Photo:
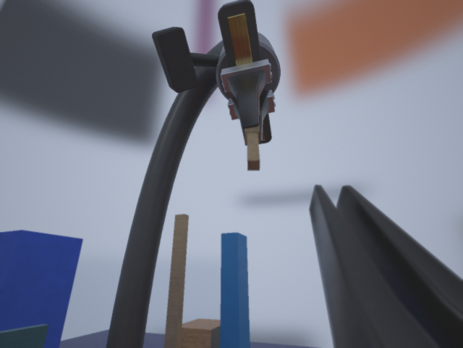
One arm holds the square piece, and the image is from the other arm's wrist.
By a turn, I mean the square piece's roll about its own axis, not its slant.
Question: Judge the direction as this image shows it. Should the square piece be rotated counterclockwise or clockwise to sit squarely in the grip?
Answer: counterclockwise

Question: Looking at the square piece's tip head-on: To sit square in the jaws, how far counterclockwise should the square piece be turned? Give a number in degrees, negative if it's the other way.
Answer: 9

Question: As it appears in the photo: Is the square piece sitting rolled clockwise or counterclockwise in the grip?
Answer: clockwise
